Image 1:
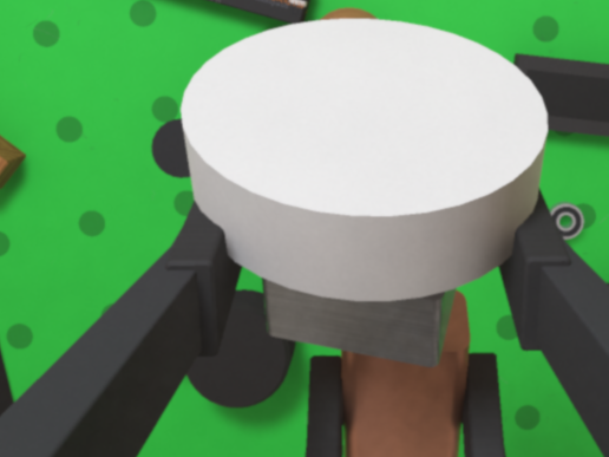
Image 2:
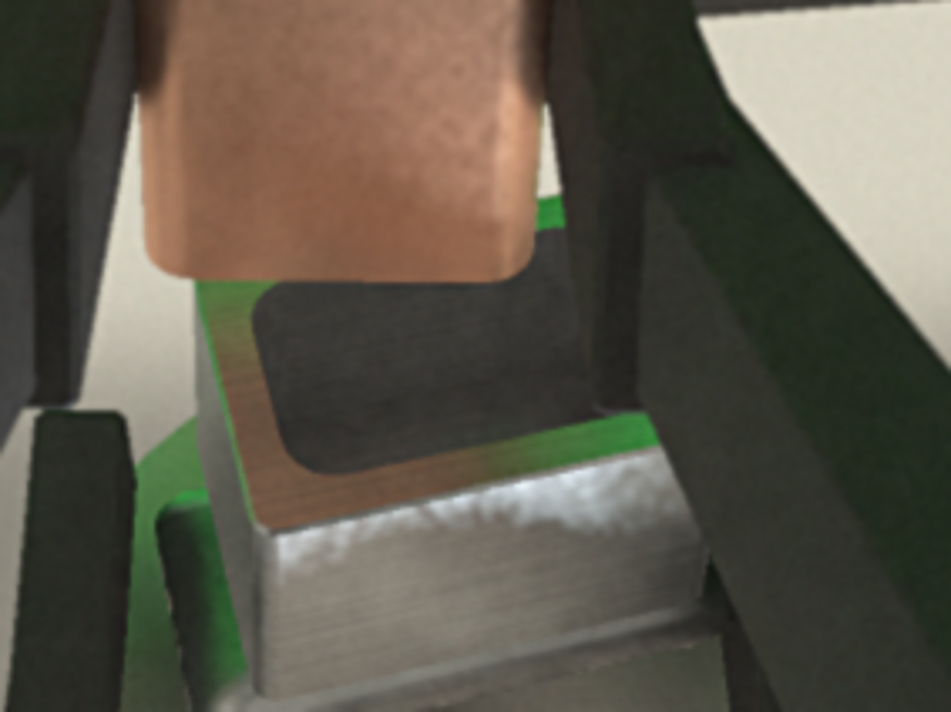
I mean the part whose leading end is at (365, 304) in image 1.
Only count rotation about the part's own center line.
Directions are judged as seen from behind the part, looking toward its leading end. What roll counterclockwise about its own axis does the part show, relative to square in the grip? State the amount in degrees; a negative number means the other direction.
-14
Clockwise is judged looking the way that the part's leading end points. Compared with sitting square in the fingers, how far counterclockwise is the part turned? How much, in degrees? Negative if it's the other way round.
-14
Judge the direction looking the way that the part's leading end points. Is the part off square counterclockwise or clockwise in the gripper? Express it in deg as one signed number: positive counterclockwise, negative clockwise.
-14
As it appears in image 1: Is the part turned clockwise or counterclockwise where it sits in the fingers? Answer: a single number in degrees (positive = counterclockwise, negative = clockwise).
-14
